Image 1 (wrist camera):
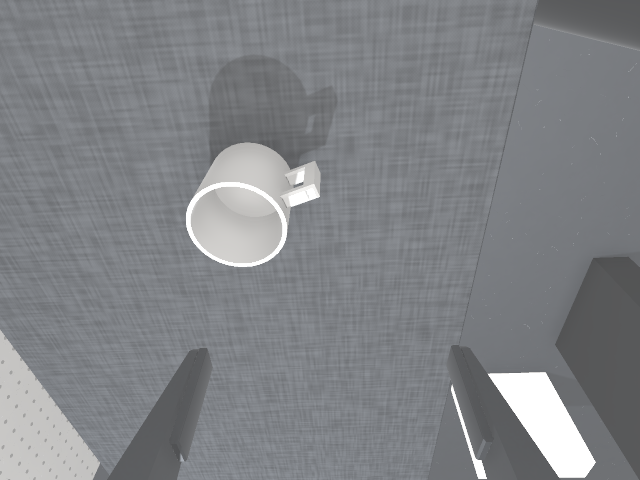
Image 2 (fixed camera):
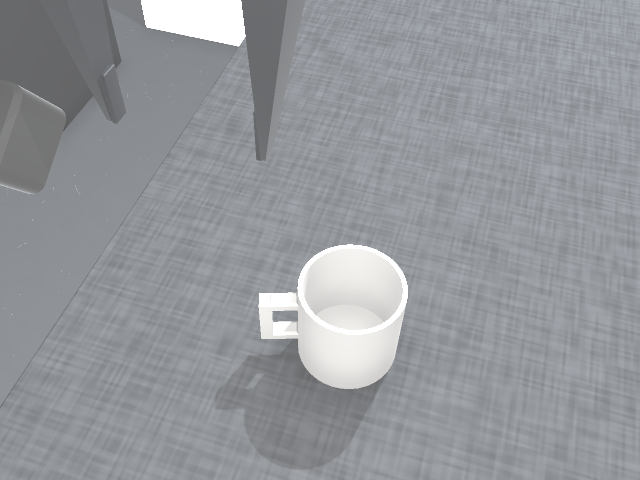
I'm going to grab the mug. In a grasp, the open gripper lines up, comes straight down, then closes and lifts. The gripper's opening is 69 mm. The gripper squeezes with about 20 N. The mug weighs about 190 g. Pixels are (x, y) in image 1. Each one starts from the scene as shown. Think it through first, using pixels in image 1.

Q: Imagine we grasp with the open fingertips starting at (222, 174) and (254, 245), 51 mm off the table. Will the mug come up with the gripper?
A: Way in: a finger hits the mug at (219, 186).
Answer: No

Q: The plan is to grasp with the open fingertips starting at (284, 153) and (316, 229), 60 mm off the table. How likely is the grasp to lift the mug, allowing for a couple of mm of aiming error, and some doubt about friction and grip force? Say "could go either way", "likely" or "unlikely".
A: Way in: clear.
The fingers overlap it by 5 mm from their tips.
Width at the pads: 11 mm
Once gripped, the pads press on it head-on.
Weight: about 190 g
Center of mass: (252, 197), 48 mm horizontally from the middle of where it's gripped
The pads can hold that.
Answer: likely

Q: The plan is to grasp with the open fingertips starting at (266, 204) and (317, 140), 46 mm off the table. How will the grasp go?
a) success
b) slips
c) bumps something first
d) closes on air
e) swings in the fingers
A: Way in: clear.
The fingers overlap it by 31 mm from their tips.
Width at the pads: 15 mm
Once gripped, the pads press on it about 5° from head-on.
Weight: about 190 g
Center of mass: (252, 197), 31 mm horizontally from the middle of where it's gripped
The pads can hold that.
Answer: a

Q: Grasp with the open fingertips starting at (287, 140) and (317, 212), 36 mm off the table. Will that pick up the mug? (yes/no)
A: Way in: clear.
The fingers overlap it by 29 mm from their tips.
Width at the pads: 11 mm
Once gripped, the pads press on it head-on.
Weight: about 190 g
Center of mass: (252, 197), 50 mm horizontally from the middle of where it's gripped
The pads can hold that.
Answer: yes

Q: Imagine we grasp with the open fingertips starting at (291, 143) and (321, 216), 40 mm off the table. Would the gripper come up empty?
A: Way in: clear.
The fingers overlap it by 25 mm from their tips.
Width at the pads: 11 mm
Once gripped, the pads press on it head-on.
Weight: about 190 g
Center of mass: (252, 197), 51 mm horizontally from the middle of where it's gripped
The pads can hold that.
Answer: No.
